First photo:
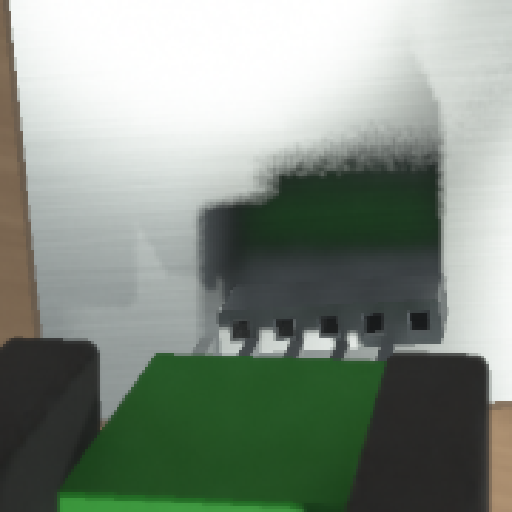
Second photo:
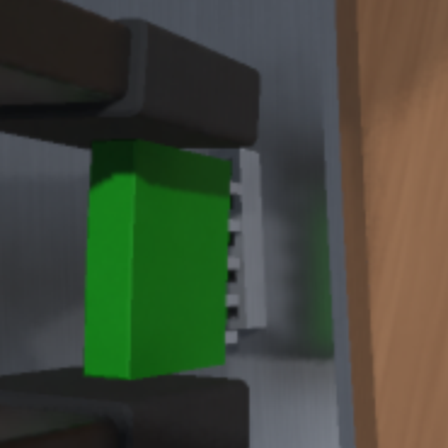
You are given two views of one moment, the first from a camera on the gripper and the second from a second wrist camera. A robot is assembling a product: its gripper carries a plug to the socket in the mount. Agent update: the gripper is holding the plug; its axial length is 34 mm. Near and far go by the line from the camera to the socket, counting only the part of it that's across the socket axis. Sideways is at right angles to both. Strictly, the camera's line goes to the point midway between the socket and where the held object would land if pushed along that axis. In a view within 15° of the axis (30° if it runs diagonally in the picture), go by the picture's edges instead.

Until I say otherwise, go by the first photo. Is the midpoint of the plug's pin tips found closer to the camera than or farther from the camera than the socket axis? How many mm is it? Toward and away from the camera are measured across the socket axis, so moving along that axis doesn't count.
Farther, 3 mm

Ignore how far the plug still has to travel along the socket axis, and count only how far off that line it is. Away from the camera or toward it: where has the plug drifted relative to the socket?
Away from it

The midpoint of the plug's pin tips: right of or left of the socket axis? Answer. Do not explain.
Left

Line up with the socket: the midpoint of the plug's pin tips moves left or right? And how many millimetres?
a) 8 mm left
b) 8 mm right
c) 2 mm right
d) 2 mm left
c

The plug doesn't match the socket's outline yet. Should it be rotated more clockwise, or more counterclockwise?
It should be rotated more counterclockwise.
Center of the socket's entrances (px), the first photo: [328, 327]
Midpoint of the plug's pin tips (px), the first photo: [297, 347]
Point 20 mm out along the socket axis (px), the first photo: [291, 419]
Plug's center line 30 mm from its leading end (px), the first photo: [225, 506]
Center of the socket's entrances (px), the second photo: [226, 238]
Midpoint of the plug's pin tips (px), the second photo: [234, 263]
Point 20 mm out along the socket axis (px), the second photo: [159, 233]
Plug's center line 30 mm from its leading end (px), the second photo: [127, 259]
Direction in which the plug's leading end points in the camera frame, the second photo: [0.21, 0.03, 0.98]
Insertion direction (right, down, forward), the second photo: [0.21, 0.03, 0.98]
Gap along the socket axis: 1 mm
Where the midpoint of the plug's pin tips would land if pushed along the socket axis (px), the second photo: [238, 263]
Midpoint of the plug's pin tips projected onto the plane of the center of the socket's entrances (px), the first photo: [299, 342]
